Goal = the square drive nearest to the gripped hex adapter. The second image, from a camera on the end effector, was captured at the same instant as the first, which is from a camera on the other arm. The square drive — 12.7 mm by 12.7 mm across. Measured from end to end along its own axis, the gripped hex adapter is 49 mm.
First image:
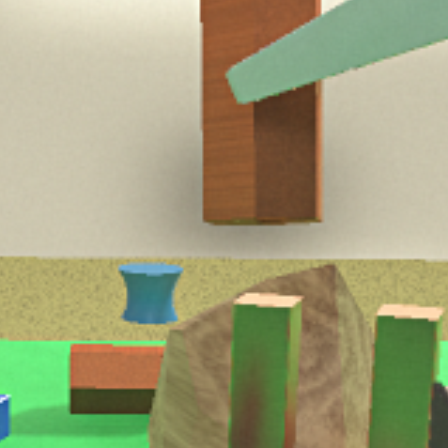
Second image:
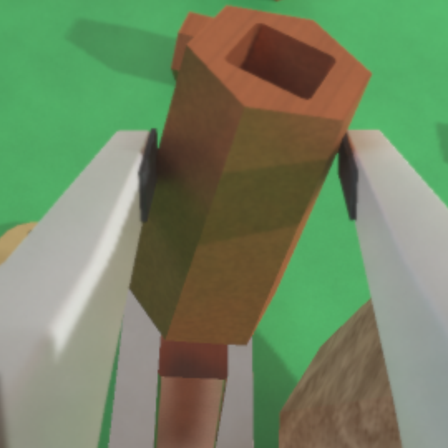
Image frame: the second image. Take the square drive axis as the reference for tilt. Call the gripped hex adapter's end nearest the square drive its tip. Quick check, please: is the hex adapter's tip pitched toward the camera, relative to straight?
Yes
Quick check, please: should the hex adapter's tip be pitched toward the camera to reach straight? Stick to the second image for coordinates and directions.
No
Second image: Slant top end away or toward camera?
toward
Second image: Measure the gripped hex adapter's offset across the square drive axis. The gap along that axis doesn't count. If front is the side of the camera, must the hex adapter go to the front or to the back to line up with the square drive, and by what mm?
To the front, 2 mm.
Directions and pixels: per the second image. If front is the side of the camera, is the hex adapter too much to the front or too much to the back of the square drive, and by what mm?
Too much to the back, 2 mm.
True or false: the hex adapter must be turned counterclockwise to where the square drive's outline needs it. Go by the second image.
True
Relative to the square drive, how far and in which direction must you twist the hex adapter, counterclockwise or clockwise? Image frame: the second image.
Twist it 24° counterclockwise.
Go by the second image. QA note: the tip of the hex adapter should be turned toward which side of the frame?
Right
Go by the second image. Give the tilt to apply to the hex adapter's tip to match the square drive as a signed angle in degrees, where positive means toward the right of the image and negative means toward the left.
+9°
